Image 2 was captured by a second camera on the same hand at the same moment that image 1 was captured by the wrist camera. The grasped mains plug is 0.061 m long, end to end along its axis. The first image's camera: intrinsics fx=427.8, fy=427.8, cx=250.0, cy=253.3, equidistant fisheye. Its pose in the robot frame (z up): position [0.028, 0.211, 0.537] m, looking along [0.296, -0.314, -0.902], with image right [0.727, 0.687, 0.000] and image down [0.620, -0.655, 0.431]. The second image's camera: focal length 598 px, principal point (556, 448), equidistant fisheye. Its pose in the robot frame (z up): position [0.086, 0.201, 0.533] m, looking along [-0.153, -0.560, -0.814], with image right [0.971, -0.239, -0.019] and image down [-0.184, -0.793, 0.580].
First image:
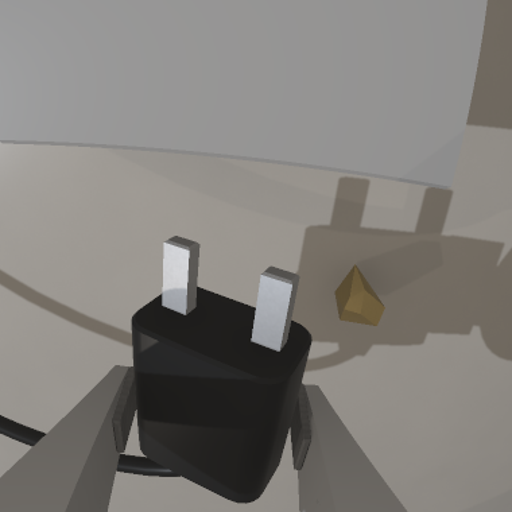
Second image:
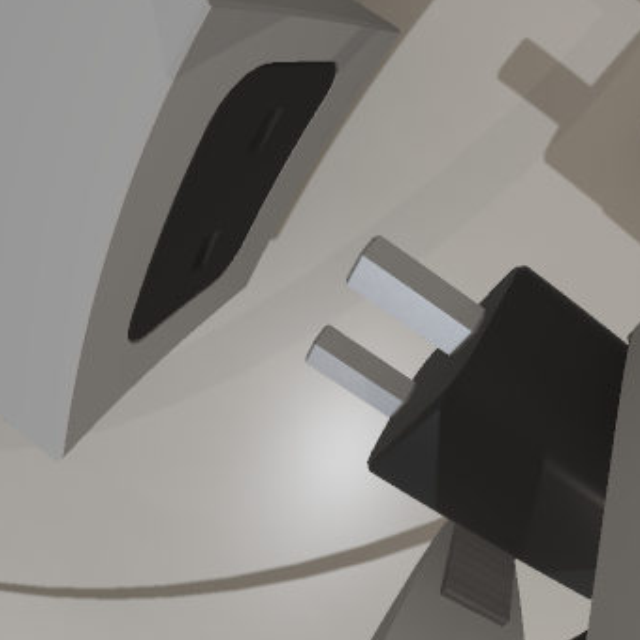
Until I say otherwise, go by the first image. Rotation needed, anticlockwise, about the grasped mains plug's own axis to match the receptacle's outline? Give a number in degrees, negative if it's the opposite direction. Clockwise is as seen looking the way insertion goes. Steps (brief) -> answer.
Across its tip, its midline runs from (169, 236) to (296, 278)
Matched to the receptacle, that would run from (157, 248) to (300, 263)
So it's rolled about 26° anticlockwise
Final answer: -26
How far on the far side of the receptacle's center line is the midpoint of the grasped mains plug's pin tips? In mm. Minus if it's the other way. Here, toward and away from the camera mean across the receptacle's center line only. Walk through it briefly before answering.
The first image: tip at (228, 256), receptacle at (242, 125)
The second image: tip at (334, 304), receptacle at (231, 194)
Let g be the gap along the axis, d the offset away from the first image's camera, and s the offset to the right in the first image
s ≈ 0.1 mm
In the first image it looks 25.1 mm out along the axis: 0.99 g - 0.15 d = 25.1
In the second image it looks 4.3 mm across the axis (down is positive): -0.45 d - 0.89 s = 4.3
Solving: g = 23.9 mm, d = -9.8 mm
Final answer: -9.8
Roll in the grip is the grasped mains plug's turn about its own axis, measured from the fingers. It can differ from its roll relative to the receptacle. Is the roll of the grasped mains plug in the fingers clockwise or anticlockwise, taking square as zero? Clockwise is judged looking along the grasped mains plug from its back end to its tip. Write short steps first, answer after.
Across its tip, its midline runs from (169, 236) to (296, 278)
Square in the fingers, that would run from (157, 248) to (300, 263)
So it's rolled about 26° anticlockwise
Final answer: Anticlockwise
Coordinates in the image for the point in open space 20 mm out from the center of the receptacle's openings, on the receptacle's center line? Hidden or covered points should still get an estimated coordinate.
(232, 219)
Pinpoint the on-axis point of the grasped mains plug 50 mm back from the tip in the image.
(212, 428)
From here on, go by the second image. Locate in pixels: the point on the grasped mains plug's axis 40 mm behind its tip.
(566, 462)
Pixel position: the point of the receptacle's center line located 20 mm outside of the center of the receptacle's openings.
(335, 265)
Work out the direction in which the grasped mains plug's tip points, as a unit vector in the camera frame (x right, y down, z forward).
[-0.77, -0.53, -0.36]
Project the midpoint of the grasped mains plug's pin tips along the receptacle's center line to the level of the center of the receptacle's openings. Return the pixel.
(197, 211)
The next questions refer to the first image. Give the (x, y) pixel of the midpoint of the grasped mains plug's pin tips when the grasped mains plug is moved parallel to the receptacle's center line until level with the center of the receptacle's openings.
(242, 134)
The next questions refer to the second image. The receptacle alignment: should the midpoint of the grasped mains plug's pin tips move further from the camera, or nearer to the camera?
Further
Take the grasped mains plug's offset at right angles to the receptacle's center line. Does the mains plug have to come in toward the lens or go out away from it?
out
